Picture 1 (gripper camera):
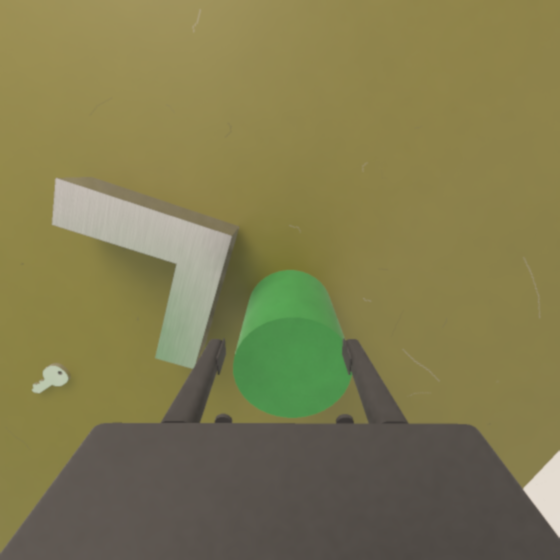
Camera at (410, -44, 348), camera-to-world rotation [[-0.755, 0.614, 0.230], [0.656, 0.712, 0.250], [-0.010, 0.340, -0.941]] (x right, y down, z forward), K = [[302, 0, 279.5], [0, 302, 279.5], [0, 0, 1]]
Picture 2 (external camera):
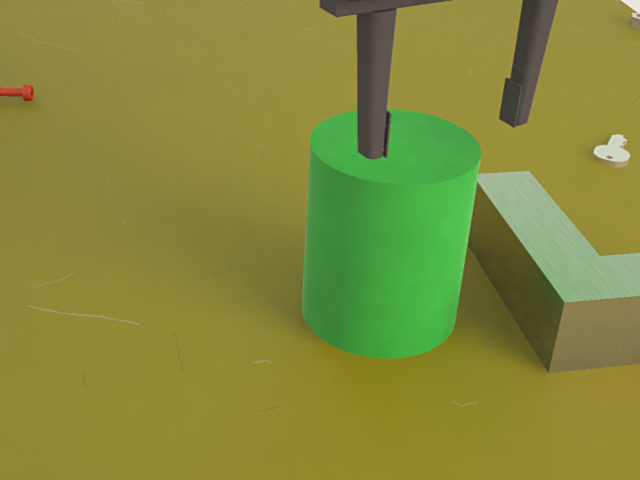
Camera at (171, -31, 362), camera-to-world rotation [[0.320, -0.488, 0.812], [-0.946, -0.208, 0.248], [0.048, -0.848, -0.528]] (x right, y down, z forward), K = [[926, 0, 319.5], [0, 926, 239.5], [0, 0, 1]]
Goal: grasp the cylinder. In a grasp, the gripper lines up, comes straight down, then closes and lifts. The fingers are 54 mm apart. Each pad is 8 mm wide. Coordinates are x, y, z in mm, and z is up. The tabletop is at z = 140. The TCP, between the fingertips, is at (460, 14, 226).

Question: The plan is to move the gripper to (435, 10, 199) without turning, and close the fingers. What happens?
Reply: The fingers miss it, and close on air.

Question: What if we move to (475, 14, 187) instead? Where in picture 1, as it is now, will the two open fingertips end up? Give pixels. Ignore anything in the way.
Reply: (219, 324) and (310, 323)

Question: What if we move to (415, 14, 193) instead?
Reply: (297, 264) and (398, 264)

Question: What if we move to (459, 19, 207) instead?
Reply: (239, 331) and (341, 331)
